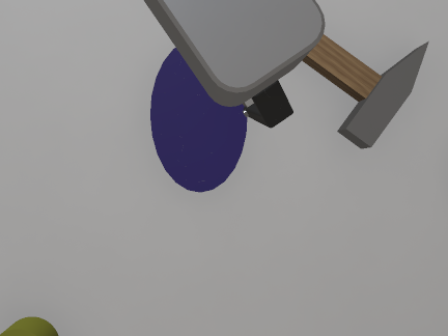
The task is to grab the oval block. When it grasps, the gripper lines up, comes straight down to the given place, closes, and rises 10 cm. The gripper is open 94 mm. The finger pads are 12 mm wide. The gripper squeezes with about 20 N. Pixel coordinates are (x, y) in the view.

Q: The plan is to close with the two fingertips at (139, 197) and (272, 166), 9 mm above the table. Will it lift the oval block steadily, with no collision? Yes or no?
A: No
